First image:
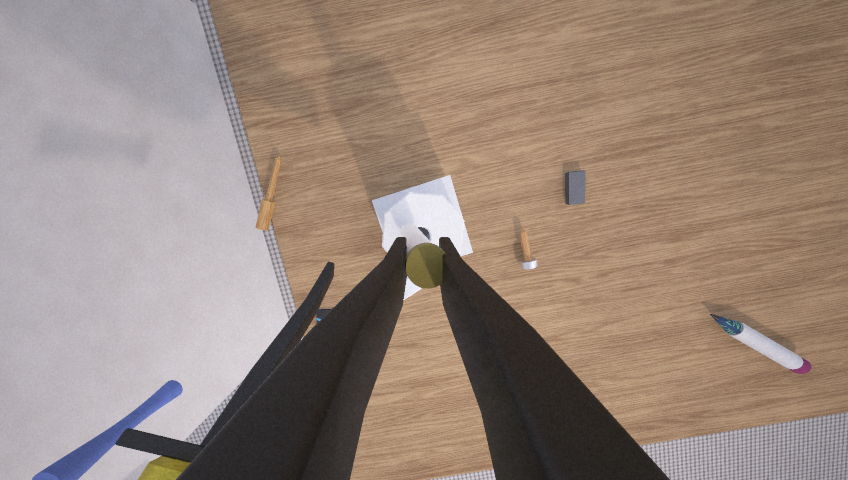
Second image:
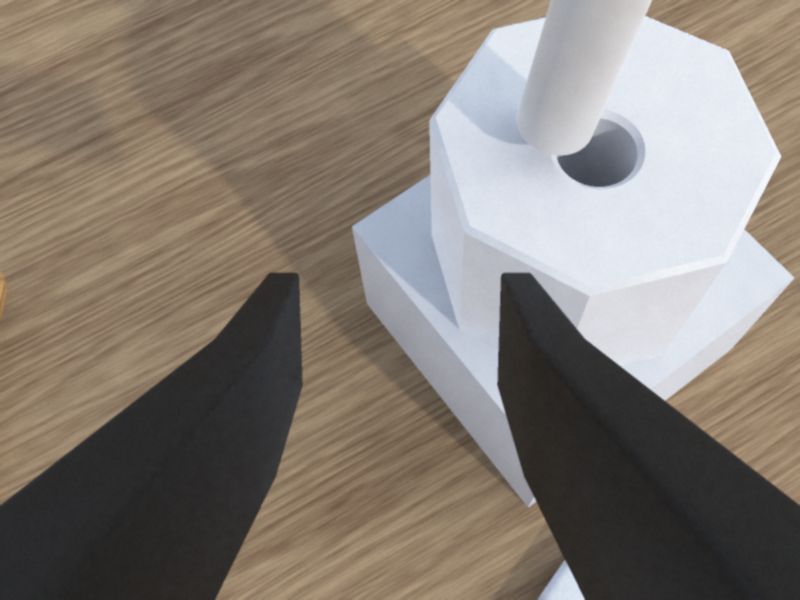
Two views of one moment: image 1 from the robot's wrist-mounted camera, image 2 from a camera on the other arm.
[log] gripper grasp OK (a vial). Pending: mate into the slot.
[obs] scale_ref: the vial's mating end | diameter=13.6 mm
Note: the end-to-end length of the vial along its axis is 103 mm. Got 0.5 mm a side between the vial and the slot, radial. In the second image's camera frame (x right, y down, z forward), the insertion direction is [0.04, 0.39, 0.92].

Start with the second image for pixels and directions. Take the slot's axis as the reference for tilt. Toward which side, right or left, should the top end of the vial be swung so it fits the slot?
left
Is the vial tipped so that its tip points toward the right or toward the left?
Its tip points toward the left.
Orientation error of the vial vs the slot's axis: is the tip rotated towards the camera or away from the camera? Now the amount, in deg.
4° towards
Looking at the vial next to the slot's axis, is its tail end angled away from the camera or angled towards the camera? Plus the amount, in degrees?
4° away
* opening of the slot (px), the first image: (420, 237)
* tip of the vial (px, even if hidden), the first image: (409, 232)
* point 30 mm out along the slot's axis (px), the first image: (419, 244)
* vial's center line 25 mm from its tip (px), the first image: (412, 237)
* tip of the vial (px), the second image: (553, 126)
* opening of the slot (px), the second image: (597, 148)
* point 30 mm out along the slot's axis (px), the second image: (631, 35)
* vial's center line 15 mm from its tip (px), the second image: (574, 68)
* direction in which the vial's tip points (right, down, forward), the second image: [-0.07, 0.43, 0.90]
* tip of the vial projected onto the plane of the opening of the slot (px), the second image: (550, 142)
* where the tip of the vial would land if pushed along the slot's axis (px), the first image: (409, 231)
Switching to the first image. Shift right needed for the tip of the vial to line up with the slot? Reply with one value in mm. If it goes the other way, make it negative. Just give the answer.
7.5
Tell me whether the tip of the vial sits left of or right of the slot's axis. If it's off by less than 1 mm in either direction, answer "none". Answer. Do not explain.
left
